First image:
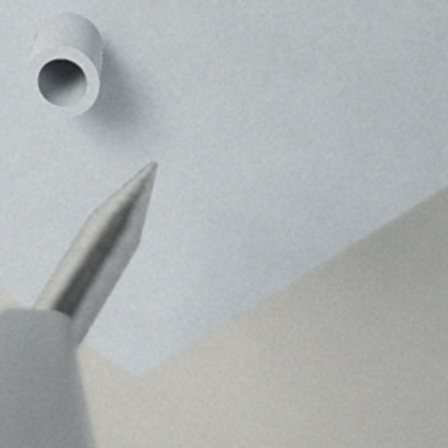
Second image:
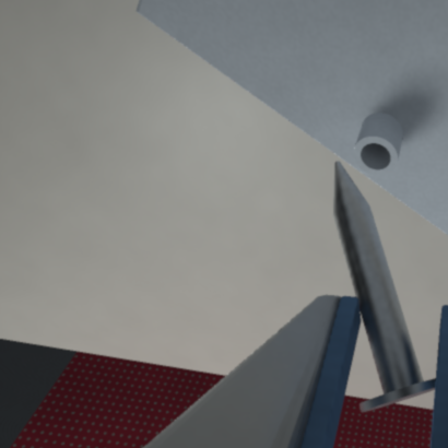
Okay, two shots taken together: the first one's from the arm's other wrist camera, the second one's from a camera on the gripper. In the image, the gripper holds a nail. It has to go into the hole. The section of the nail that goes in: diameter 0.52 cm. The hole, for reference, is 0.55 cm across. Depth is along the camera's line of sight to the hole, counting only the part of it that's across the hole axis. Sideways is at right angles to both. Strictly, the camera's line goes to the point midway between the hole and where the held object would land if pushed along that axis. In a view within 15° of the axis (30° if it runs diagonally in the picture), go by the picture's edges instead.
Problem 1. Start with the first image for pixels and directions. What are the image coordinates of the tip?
[154, 163]
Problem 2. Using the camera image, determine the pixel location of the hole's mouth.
[62, 83]
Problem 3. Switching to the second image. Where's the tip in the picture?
[337, 162]
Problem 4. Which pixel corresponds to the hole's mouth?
[375, 156]
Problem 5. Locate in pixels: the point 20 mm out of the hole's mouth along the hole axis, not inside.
[355, 230]
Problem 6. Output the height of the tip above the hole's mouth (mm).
17.3
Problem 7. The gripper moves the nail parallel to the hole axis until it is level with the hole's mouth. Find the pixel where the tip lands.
[359, 102]
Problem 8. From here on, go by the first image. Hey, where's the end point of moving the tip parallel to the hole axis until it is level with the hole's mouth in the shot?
[155, 72]
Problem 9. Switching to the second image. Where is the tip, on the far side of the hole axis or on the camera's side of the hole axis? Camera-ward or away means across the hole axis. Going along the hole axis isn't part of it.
camera's side
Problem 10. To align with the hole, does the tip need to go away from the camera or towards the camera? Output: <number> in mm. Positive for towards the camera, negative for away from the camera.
-8.6
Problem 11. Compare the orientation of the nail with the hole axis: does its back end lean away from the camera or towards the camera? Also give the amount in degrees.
18° away
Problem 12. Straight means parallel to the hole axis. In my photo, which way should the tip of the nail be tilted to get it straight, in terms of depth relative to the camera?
Away from the camera
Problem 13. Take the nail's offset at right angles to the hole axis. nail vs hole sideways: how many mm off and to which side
5.3 mm, left
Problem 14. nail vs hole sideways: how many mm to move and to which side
5.3 mm, right
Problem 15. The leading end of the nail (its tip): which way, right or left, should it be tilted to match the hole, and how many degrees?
Right, 30°
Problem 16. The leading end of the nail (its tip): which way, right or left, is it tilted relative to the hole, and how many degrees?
Left, 30°
